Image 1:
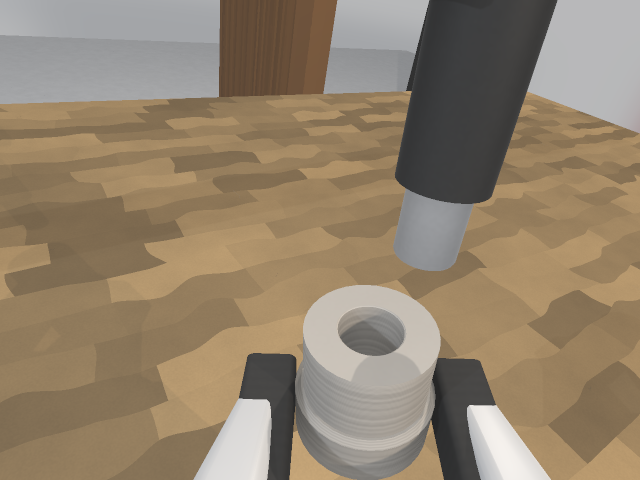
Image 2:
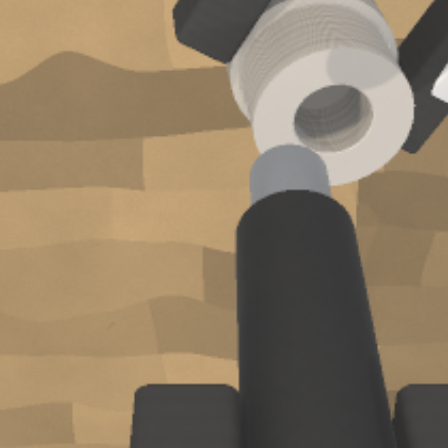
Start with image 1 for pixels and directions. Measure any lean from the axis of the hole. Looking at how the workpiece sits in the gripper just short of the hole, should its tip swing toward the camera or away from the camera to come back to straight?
Its tip should swing 4° away from the camera.

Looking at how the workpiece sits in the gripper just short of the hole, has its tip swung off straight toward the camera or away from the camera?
Its tip has swung 4° toward the camera.

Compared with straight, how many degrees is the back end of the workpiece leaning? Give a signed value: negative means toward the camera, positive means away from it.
+4°

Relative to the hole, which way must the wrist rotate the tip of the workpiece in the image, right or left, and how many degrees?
Right, 4 degrees

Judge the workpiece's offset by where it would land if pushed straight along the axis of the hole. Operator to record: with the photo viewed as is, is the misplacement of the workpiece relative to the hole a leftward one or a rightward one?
Rightward

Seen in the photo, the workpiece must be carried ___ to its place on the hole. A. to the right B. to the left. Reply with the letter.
B

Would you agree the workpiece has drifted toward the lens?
No

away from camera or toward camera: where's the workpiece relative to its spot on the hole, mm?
away from camera, 5.5 mm
